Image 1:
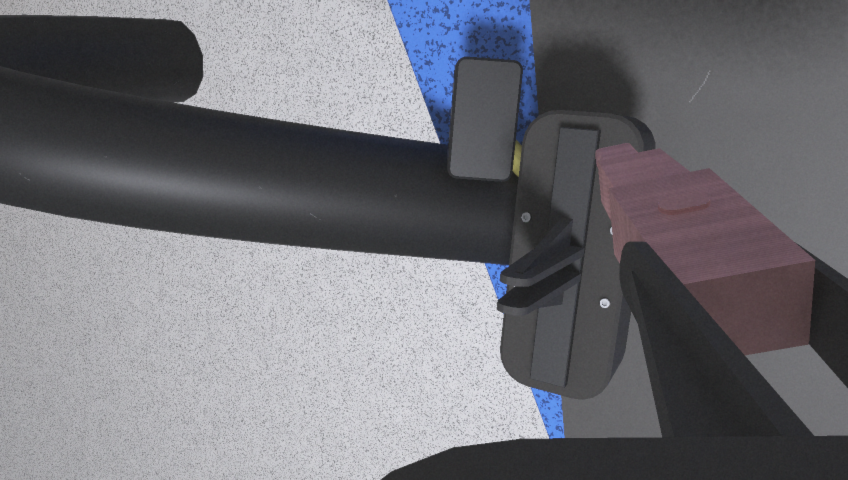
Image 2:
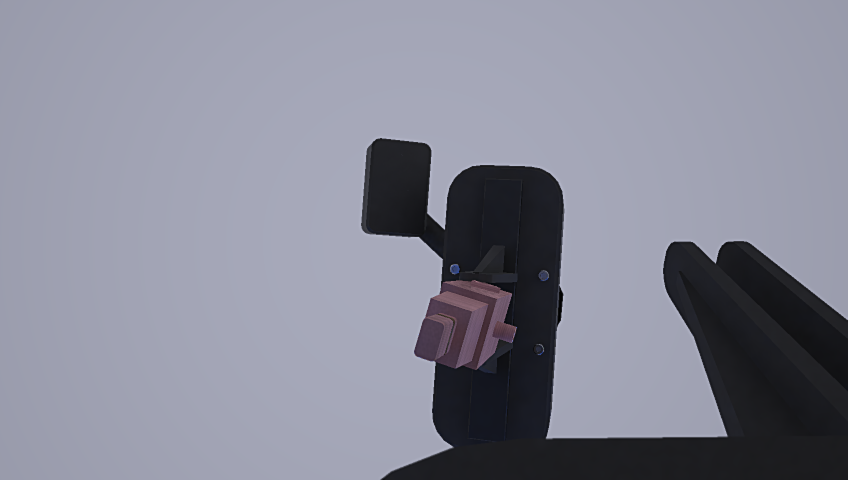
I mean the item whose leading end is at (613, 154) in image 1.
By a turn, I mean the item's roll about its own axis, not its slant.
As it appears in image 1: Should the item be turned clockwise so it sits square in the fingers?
yes

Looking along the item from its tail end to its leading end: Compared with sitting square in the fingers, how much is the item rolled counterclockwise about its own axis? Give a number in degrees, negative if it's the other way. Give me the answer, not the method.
+13

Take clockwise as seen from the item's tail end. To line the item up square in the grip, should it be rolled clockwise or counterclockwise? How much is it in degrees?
clockwise, 13°
